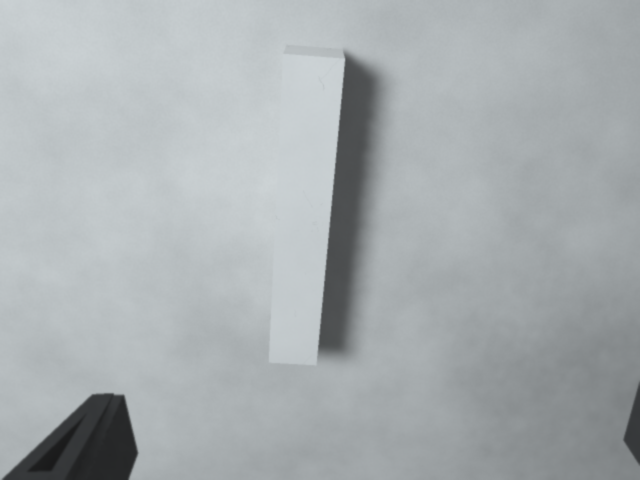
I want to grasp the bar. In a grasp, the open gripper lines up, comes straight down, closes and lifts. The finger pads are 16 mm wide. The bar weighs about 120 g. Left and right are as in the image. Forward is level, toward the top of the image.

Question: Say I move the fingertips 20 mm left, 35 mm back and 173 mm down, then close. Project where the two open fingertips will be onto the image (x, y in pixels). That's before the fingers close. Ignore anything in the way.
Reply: (203, 226) and (402, 220)

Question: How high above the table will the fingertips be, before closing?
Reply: 19 mm

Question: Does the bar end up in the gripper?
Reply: Yes
